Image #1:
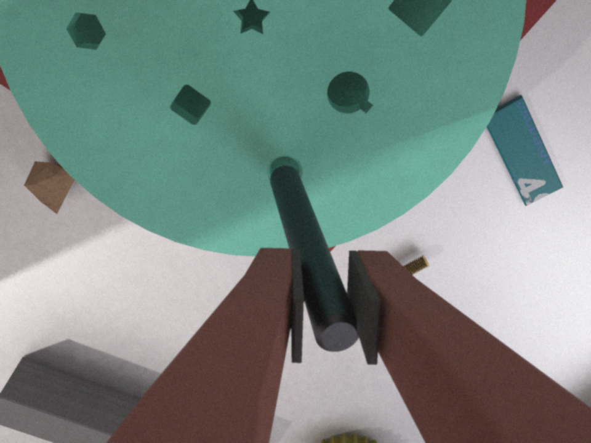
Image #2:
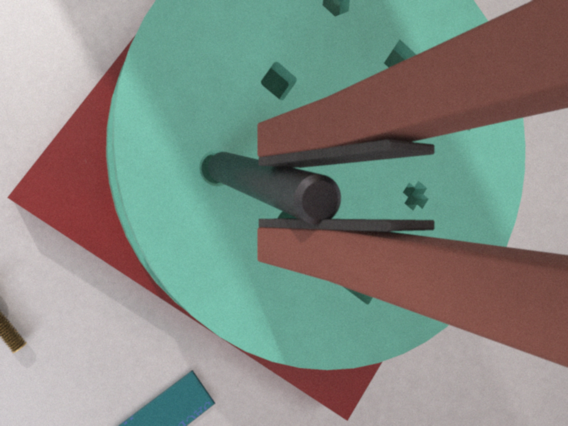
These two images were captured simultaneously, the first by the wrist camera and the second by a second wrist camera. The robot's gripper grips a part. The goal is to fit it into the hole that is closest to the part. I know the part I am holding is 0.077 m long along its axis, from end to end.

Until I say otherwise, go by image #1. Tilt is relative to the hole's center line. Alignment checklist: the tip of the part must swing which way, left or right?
right

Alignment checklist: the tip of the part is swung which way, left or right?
left

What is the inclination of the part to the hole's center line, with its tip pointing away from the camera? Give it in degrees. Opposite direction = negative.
-1
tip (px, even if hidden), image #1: (284,178)
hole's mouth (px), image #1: (284,171)
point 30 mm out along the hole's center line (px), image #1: (283,212)
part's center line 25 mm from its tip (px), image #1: (297,215)
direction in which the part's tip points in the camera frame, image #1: [-0.15, -0.46, 0.88]
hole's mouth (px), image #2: (217,168)
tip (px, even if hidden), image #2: (222,166)
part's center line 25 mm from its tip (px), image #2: (244,174)
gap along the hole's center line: 5.9 mm
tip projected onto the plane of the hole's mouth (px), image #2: (217,168)
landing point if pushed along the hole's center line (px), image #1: (284,171)

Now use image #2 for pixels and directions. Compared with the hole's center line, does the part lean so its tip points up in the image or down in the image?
up

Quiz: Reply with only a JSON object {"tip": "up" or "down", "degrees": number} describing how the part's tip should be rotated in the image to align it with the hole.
{"tip": "down", "degrees": 9}
